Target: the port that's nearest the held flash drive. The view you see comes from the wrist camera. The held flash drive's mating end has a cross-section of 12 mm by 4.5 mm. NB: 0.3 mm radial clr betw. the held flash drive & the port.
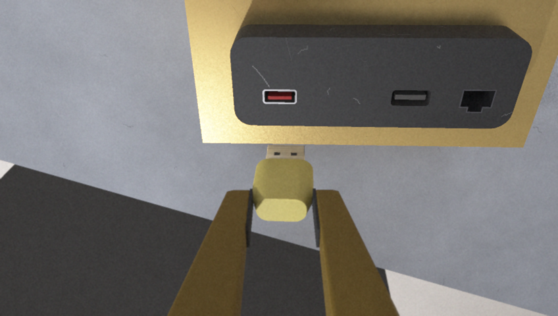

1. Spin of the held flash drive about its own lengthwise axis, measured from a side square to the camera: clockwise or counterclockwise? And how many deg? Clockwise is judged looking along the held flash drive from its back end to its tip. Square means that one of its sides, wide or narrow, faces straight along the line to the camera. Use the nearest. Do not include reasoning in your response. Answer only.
Counterclockwise, 4°
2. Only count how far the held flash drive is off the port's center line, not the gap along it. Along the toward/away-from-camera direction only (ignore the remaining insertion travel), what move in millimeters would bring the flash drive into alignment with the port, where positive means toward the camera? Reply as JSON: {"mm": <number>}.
{"mm": -1}
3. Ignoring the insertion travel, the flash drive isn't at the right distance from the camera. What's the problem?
It's too close to the camera.
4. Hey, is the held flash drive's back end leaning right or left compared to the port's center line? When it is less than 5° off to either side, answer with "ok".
ok
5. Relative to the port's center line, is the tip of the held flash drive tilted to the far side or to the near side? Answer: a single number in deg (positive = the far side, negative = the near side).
1
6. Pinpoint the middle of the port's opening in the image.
[279, 96]
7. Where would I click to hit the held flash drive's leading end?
[286, 150]
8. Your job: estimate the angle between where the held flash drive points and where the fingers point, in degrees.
4°
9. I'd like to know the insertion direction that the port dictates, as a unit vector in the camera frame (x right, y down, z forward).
[0.04, -0.56, 0.83]
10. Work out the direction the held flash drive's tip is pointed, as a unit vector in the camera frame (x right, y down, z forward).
[0.06, -0.54, 0.84]
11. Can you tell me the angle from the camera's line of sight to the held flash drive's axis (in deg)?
32°
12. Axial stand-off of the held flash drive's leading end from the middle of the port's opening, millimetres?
41 mm
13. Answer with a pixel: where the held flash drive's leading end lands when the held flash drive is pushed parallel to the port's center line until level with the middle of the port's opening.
[289, 95]
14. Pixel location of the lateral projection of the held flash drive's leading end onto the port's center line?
[274, 151]
